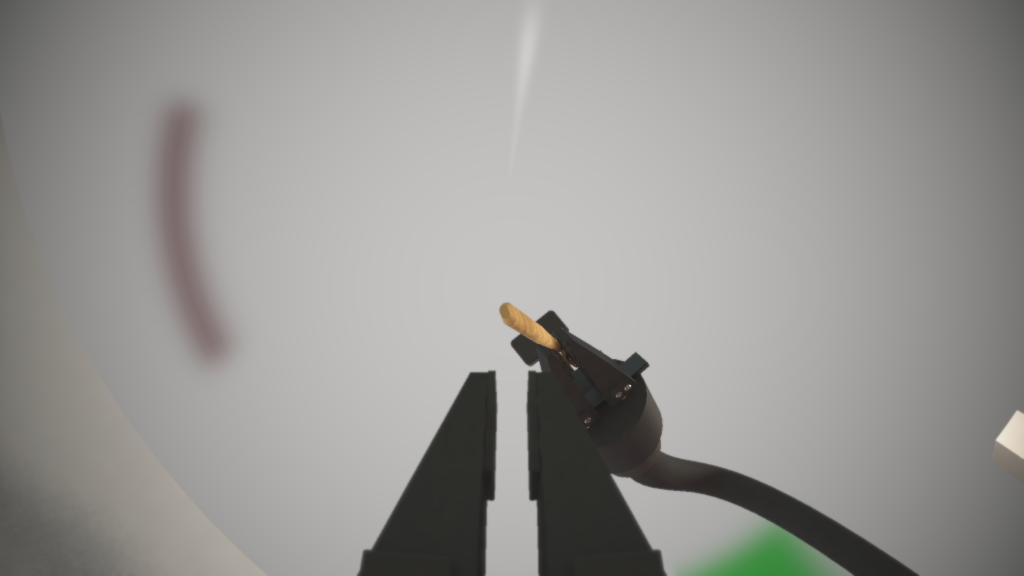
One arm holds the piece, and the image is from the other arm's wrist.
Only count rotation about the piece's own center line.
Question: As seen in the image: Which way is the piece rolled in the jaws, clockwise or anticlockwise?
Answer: Clockwise
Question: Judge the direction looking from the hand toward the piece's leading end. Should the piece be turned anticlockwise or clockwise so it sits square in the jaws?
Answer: Clockwise
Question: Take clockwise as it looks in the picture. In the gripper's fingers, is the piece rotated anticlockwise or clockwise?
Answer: Clockwise
